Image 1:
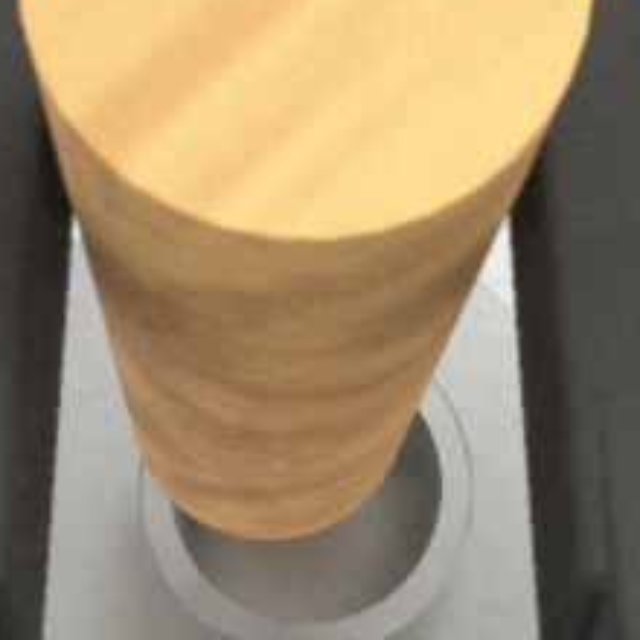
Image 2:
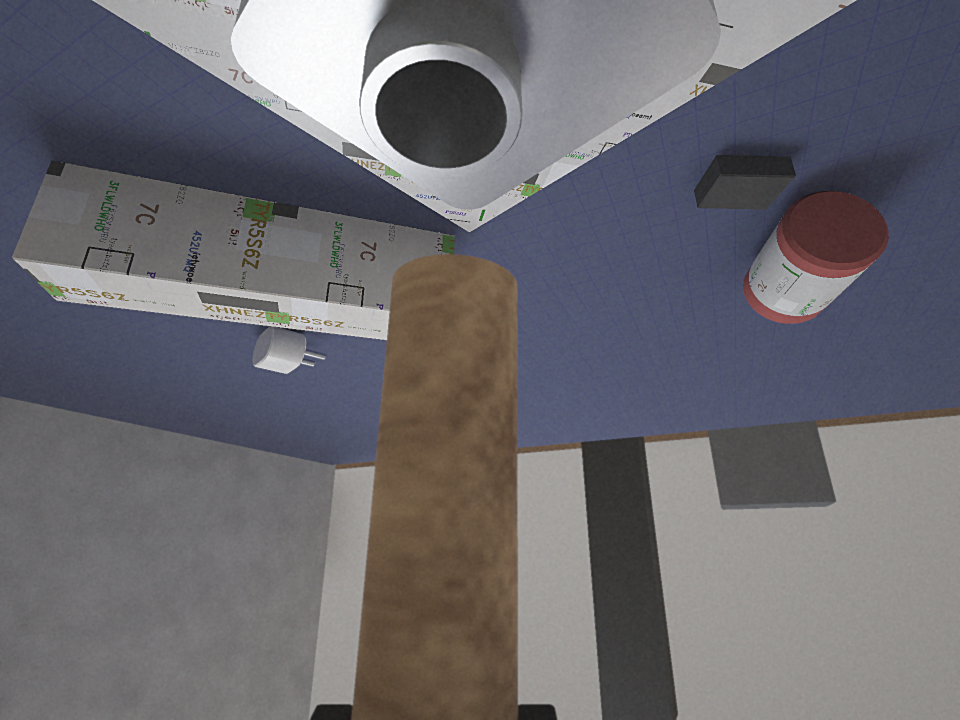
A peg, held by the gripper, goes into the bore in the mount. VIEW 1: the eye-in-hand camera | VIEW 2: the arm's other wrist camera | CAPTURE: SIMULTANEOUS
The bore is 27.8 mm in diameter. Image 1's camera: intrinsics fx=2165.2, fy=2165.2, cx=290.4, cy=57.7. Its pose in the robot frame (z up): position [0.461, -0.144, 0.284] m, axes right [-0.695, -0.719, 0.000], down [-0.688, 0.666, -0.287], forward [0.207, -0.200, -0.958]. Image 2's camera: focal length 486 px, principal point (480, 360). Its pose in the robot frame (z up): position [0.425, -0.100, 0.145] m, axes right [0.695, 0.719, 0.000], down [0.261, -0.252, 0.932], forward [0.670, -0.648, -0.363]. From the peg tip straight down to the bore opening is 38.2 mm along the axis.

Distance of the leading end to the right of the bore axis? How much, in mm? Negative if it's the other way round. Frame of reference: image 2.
3.7
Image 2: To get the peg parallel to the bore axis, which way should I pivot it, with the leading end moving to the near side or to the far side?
Far side
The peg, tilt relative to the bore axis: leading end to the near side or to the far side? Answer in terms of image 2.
Near side
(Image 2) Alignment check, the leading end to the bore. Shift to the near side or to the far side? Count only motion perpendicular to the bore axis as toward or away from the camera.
Near side
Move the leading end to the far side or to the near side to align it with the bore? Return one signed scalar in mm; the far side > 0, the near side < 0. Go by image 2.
-3.2
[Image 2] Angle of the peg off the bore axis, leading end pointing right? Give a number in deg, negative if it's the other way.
1
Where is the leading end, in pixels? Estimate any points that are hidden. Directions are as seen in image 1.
(268, 398)
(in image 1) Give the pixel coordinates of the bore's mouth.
(305, 484)
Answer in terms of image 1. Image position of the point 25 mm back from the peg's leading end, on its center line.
(273, 339)
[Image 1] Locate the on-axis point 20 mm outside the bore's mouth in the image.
(307, 462)
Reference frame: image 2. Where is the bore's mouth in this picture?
(441, 120)
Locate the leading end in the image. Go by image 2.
(455, 287)
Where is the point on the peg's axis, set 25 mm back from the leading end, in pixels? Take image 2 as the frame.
(449, 416)
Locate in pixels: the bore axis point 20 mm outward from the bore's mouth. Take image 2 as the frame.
(438, 197)
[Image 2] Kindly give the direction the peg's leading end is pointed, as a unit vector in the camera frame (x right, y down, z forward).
[0.02, -0.95, 0.32]
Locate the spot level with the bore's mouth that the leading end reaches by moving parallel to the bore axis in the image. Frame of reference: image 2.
(458, 133)
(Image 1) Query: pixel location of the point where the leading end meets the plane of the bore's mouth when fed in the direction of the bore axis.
(272, 449)
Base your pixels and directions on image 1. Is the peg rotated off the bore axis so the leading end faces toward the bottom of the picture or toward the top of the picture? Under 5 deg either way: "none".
none
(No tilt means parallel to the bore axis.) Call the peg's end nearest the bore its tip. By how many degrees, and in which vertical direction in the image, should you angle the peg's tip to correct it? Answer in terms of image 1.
2° up
